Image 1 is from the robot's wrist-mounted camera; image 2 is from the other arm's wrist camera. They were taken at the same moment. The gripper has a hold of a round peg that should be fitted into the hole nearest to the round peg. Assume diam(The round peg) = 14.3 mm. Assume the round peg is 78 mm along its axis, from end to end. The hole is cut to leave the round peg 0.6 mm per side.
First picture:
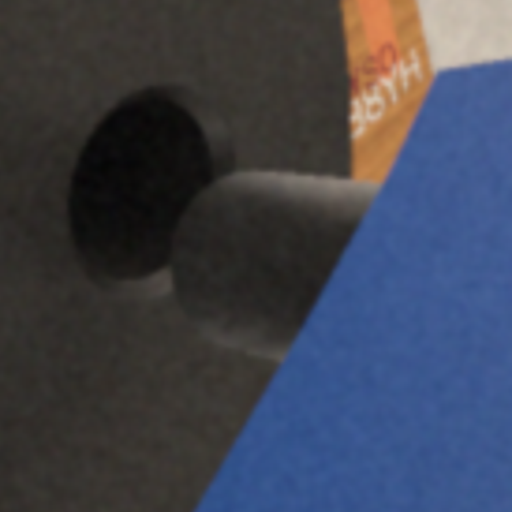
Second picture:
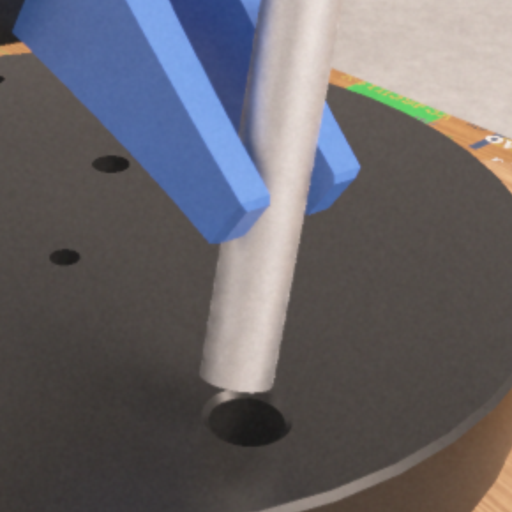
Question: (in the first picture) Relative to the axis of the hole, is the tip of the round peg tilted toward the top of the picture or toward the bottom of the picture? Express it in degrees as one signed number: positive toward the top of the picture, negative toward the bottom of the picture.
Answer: -4
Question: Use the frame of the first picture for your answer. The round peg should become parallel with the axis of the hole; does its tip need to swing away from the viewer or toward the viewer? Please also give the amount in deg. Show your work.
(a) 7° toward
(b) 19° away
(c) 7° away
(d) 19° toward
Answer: Tip at (254, 260)
10 mm back along its center line: (324, 273)
If it were straight, that would be at (352, 293)
The difference has a component of 26.5 px toward the viewer
At about 8.0 px/mm, that's 26.5 / 8.0 = 3.3 mm
Its rear end leans asin(3.3 / 10) = 19° that way, so its tip points away from the viewer
Final answer: d
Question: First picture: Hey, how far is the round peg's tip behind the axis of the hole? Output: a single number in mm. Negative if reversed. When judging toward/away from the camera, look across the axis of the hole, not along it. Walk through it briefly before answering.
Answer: The first picture: tip at (254, 260), hole at (156, 194)
The second picture: tip at (235, 378), hole at (247, 416)
Let g be the gap along the axis, d the offset away from the first picture's camera, and s the offset downward in the first picture
s ≈ 2.7 mm
In the first picture it looks 8.5 mm out along the axis: 0.72 g + 0.7 d - 0.01 s = 8.5
In the second picture it looks 7.1 mm out along the axis: 0.77 g - 0.64 d + 0.02 s = 7.1
Solving: g = 10.4 mm, d = 1.5 mm
Final answer: 1.5
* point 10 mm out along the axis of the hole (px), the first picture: (248, 222)
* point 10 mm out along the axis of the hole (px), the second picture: (250, 377)
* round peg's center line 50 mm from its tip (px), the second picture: (280, 119)
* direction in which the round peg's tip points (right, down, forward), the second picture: [-0.13, 0.95, 0.29]
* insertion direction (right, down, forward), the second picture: [0.01, 0.82, 0.58]
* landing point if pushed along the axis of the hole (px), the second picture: (233, 420)
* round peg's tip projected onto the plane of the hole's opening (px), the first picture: (159, 229)
